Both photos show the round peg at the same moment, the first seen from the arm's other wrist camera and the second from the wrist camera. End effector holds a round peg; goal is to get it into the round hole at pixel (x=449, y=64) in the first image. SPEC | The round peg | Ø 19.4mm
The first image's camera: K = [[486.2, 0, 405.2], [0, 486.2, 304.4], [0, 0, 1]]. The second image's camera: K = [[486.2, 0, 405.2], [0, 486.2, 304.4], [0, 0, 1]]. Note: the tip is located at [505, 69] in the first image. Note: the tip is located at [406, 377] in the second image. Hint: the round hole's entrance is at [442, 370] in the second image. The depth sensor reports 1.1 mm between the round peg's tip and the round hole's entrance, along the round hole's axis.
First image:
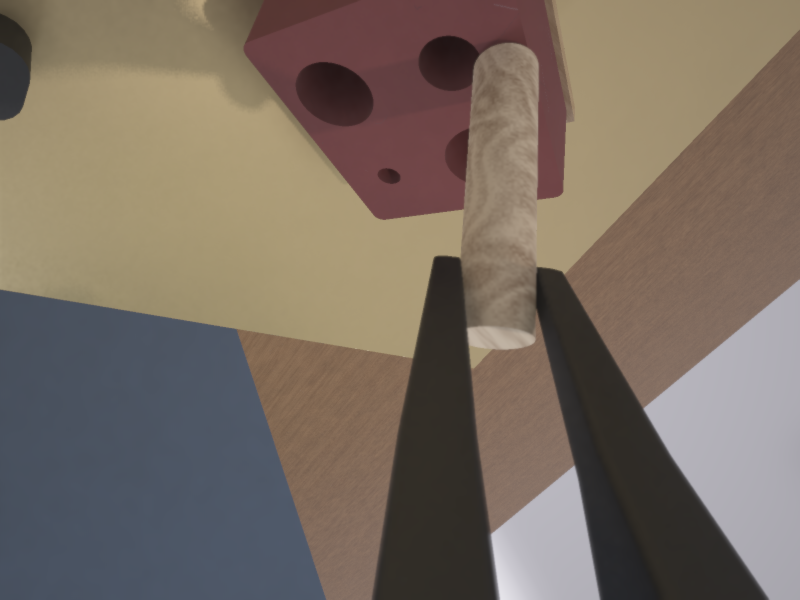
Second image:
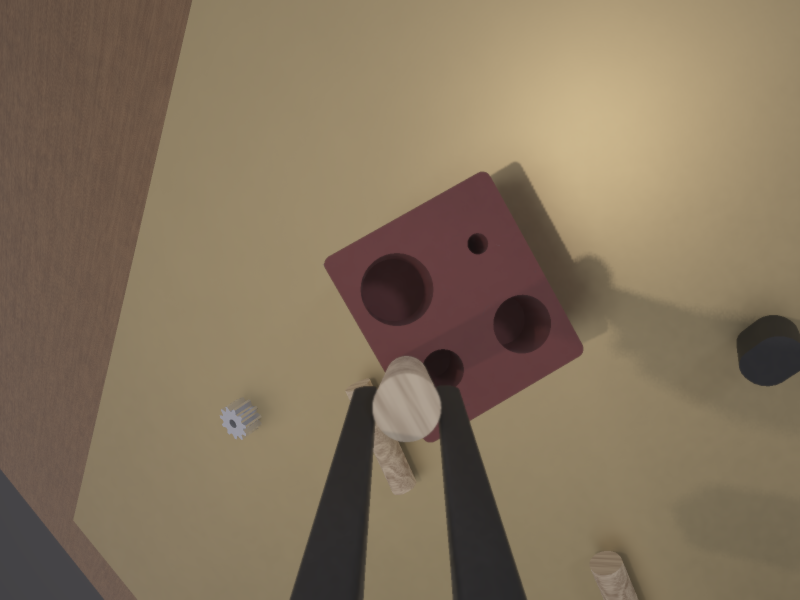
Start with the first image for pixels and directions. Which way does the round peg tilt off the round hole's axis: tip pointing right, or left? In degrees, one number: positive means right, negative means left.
-4

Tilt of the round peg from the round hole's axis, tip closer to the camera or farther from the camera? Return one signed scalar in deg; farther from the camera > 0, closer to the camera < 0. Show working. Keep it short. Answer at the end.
If it were straight, the round peg would be seen about 39° from end-on
It's seen about 44° from end-on
Its back end leans 44 - 39 = 5° farther from the camera, so its tip points closer to the camera
Answer: -5

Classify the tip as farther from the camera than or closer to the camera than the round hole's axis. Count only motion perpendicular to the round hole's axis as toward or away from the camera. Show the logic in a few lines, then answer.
The first image: tip at [505, 69], round hole at [449, 64]
The second image: tip at [406, 377], round hole at [442, 370]
Let g be the gap along the axis, d the offset away from the first image's camera, and s the offset to the right in the first image
s ≈ 17.2 mm
In the first image it looks -1.4 mm out along the axis: 0.63 g + 0.77 d - 0.06 s = -1.4
In the second image it looks -9.0 mm out along the axis: 0.21 g - 0.78 d - 0.59 s = -9.0
Solving: g = 0.9 mm, d = -1.2 mm
Answer: Closer
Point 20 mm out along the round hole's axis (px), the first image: [440, 112]
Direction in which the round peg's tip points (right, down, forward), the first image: [0.10, -0.94, 0.34]
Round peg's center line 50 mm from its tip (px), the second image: [406, 391]
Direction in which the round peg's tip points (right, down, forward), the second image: [0.00, 0.05, 1.00]
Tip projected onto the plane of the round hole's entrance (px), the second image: [406, 376]
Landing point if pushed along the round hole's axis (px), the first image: [505, 67]
